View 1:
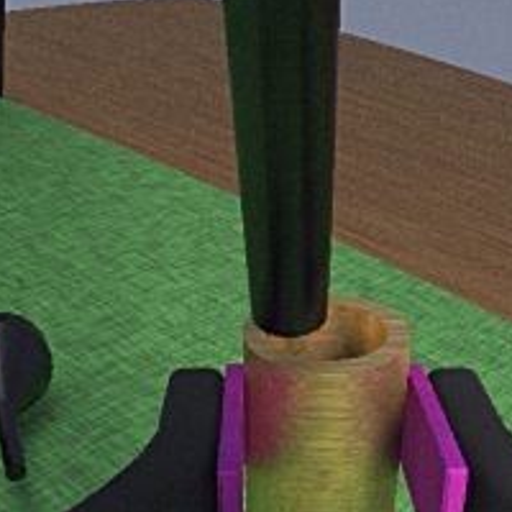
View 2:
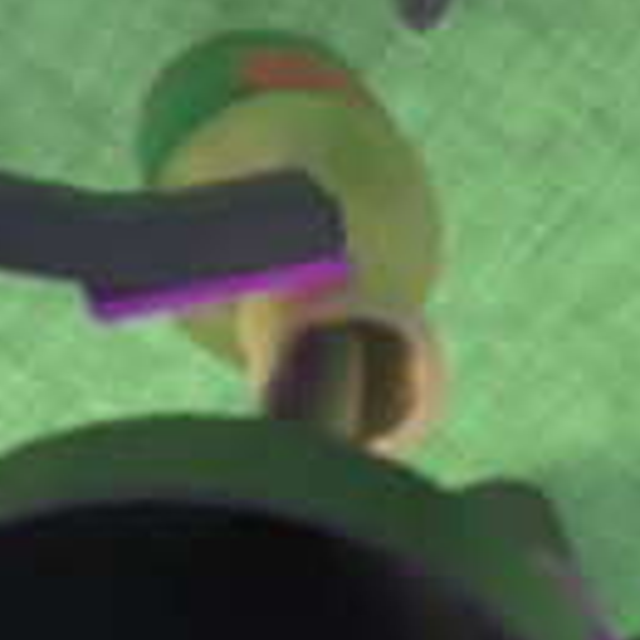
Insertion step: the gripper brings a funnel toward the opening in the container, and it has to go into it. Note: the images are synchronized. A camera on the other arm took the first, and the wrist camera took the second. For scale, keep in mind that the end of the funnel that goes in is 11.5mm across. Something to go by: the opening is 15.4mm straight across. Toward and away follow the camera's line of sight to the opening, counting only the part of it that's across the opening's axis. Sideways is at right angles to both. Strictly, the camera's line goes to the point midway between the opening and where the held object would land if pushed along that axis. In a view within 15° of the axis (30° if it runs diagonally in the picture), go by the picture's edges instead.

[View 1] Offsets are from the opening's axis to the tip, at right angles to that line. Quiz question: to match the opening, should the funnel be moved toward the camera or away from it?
Away from it
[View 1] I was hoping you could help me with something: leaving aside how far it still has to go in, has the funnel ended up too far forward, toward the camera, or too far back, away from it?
forward
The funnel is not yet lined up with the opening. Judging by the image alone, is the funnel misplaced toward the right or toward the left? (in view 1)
Toward the left
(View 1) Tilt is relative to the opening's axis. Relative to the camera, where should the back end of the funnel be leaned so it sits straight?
Away from the camera
